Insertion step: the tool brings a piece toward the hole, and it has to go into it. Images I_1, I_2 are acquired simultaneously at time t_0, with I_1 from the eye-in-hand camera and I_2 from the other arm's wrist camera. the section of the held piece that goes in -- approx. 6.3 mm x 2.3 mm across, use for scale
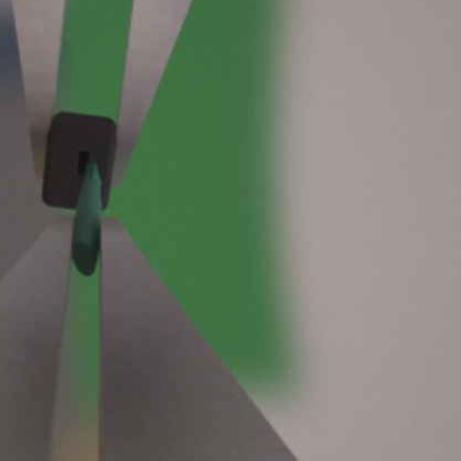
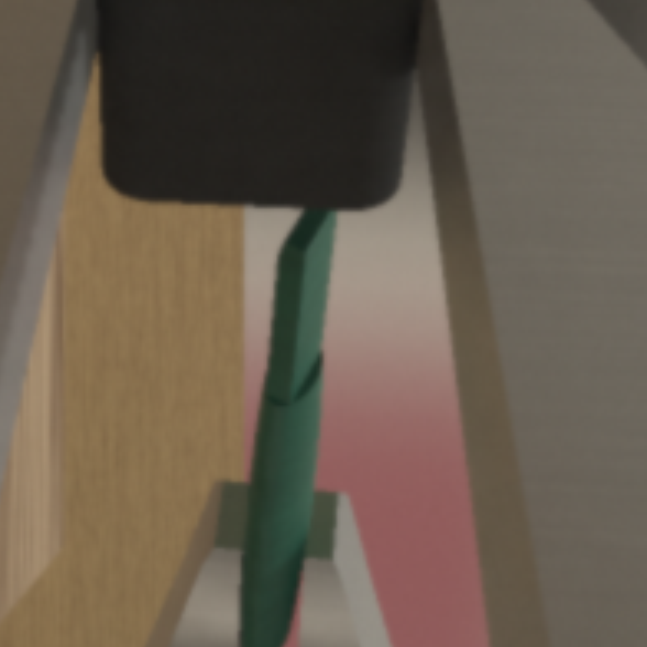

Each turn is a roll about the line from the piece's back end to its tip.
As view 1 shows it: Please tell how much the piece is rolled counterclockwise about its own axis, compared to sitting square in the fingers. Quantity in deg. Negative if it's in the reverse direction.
20
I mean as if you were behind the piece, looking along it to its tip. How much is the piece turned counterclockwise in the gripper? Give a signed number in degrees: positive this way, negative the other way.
20
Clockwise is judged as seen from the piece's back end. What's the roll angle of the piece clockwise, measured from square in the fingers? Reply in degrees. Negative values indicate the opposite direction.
-20
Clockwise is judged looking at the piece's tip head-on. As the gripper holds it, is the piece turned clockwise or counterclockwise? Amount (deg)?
20° clockwise
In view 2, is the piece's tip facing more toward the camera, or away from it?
Toward
